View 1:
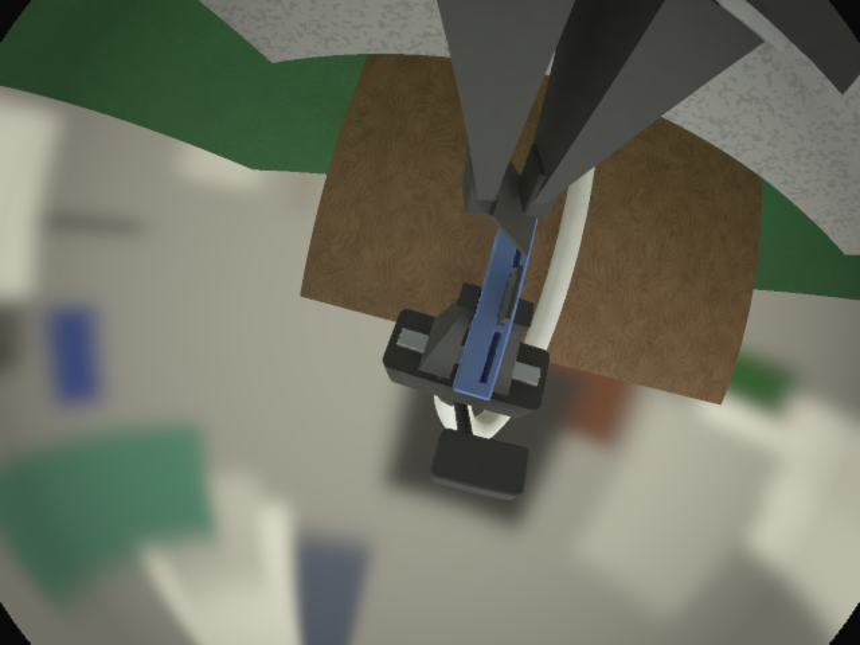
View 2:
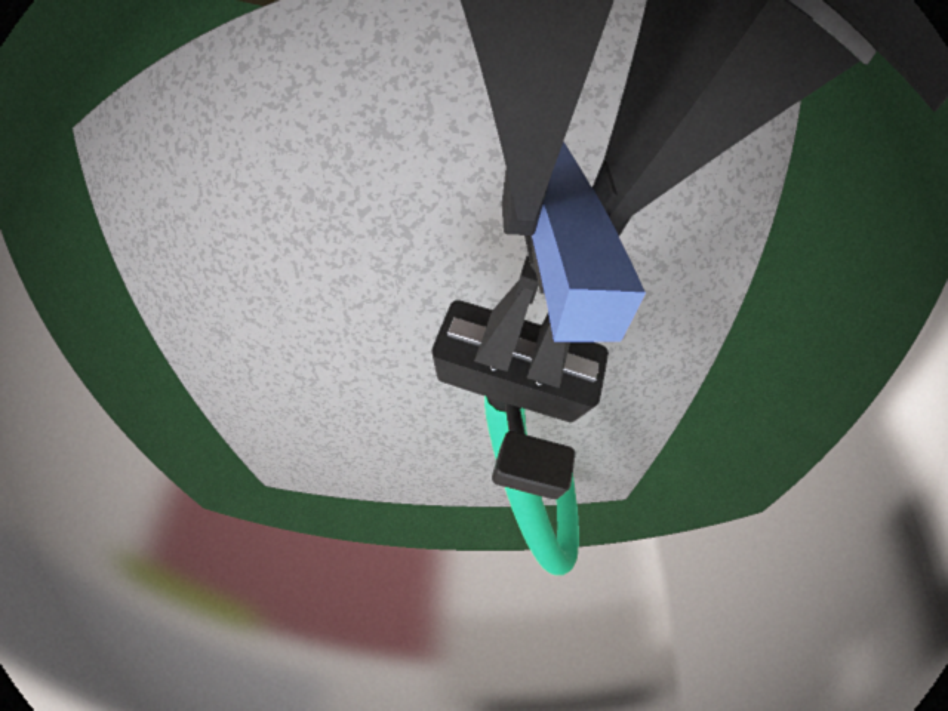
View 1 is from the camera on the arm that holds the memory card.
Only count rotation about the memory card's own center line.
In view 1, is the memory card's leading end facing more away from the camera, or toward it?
Away
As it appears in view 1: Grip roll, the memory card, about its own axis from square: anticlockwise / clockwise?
Clockwise
